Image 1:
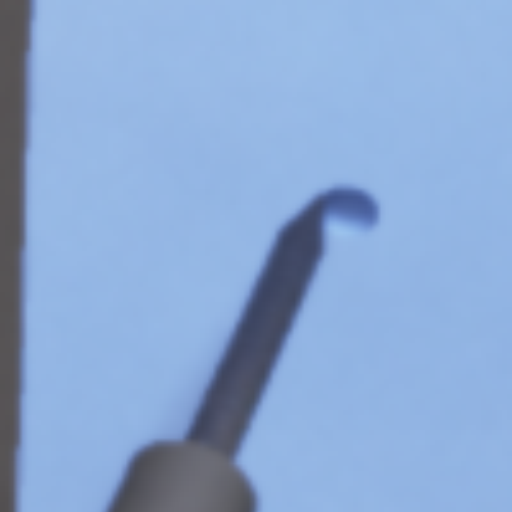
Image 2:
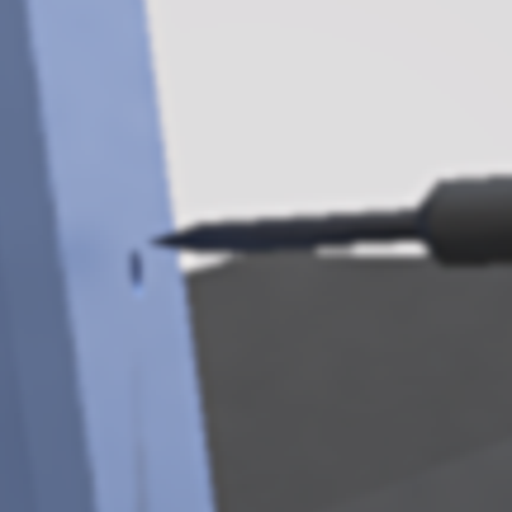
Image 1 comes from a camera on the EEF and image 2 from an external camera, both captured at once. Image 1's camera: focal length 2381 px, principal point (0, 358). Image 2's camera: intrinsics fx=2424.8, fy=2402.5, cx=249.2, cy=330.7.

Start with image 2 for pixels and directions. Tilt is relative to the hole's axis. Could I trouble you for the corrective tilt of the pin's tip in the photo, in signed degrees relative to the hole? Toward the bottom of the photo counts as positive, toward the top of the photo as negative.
+2°

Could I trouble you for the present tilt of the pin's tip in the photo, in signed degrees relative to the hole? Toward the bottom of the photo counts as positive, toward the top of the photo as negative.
-2°

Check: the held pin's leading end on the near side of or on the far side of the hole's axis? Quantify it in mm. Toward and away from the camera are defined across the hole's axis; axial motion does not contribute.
2.4 mm to the near side

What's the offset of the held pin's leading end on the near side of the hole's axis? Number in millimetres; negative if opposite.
2.4

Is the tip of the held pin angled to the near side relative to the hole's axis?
No
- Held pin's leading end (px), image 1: (321, 195)
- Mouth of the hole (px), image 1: (347, 211)
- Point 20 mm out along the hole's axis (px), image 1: (309, 401)
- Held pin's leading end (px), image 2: (151, 242)
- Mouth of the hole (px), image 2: (136, 272)
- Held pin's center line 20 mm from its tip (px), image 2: (340, 230)
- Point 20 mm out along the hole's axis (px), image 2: (329, 254)
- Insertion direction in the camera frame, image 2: [-0.97, 0.08, 0.22]
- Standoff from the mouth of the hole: 2.4 mm
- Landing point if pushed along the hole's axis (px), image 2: (127, 244)
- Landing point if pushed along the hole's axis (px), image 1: (326, 173)

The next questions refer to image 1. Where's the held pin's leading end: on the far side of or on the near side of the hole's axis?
Near side

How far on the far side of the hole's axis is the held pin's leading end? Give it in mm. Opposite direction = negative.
-3.1

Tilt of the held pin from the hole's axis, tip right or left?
Right

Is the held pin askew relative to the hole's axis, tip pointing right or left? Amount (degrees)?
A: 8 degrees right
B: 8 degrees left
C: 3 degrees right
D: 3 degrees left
A
